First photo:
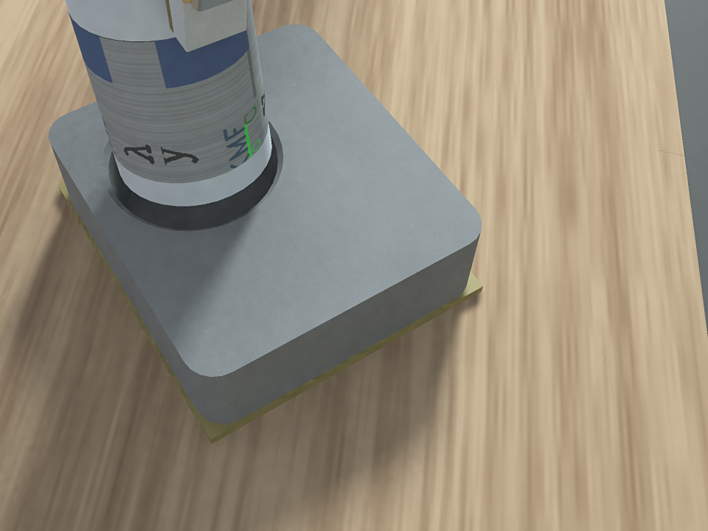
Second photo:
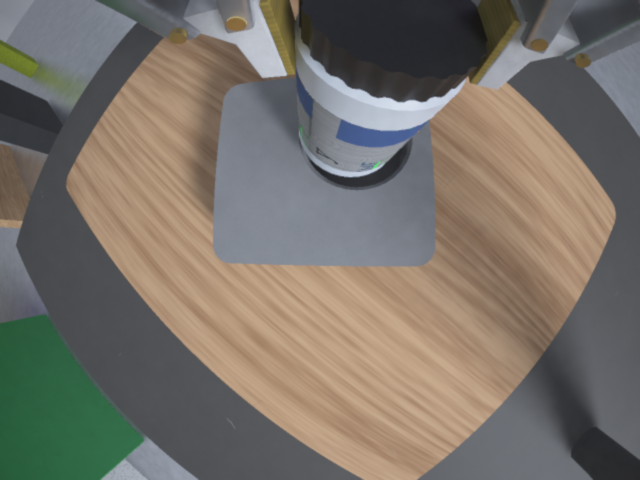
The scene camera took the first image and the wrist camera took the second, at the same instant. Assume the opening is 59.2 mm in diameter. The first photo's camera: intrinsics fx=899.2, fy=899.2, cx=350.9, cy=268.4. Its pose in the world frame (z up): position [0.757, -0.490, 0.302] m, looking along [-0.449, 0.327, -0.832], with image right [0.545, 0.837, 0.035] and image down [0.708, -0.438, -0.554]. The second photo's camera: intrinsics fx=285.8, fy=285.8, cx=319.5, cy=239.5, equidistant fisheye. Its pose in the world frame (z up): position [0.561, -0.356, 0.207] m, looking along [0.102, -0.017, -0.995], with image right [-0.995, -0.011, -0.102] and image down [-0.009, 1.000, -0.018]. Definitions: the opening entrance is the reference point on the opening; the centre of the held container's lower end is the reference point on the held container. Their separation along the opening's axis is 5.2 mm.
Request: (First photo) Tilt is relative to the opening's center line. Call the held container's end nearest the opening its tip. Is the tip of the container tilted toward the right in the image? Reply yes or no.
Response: yes
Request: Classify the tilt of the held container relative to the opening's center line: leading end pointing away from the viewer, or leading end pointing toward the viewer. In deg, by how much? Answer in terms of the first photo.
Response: 8.5° toward
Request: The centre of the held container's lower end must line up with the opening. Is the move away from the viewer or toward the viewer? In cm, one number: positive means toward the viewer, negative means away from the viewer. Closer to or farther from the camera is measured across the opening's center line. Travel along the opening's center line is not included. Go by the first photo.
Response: -0.4
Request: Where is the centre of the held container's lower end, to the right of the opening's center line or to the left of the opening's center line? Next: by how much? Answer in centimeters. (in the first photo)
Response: 0.1 cm right
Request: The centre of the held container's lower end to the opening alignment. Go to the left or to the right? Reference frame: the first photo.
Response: left
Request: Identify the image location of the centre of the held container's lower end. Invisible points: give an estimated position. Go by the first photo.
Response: (196, 156)
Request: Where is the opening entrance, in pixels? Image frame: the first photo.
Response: (193, 158)
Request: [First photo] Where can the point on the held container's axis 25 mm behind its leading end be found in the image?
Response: (182, 98)
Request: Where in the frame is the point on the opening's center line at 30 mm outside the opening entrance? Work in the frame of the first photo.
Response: (182, 97)
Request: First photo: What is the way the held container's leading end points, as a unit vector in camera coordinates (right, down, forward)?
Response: [0.04, 0.66, 0.75]
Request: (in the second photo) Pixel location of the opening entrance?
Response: (355, 134)
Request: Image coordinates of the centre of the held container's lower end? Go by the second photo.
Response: (348, 130)
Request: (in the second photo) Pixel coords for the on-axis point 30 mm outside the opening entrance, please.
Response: (356, 110)
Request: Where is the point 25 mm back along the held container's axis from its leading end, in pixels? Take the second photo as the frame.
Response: (356, 110)
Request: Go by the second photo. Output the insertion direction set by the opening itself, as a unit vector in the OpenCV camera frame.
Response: [0.10, 0.02, 0.99]
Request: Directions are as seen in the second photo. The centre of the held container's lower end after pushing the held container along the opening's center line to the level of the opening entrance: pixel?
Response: (348, 134)
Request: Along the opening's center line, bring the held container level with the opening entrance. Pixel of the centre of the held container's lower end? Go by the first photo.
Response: (197, 166)
